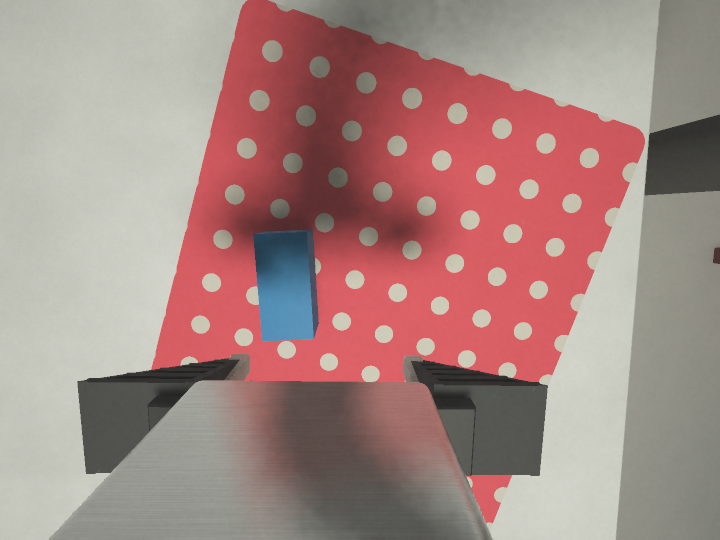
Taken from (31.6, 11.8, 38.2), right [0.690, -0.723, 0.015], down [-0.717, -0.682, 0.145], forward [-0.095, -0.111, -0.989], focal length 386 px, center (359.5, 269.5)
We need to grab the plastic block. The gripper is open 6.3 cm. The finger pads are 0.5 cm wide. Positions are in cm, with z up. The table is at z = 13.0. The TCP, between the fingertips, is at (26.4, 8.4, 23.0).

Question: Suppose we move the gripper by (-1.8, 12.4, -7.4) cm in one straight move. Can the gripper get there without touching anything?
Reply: Yes

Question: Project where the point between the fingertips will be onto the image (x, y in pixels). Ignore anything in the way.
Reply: (155, 193)

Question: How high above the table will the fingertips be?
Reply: 2.6 cm

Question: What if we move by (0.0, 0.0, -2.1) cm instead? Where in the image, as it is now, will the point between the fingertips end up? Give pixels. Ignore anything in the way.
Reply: (330, 346)

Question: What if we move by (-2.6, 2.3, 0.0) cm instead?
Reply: (242, 372)

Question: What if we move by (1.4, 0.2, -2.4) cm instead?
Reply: (347, 320)

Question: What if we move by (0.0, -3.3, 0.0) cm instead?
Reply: (383, 414)

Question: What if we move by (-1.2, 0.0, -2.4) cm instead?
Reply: (312, 362)

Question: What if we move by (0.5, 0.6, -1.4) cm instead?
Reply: (327, 334)

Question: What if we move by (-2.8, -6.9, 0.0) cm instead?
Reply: (398, 511)

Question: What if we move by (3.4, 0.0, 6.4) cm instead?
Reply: (405, 368)
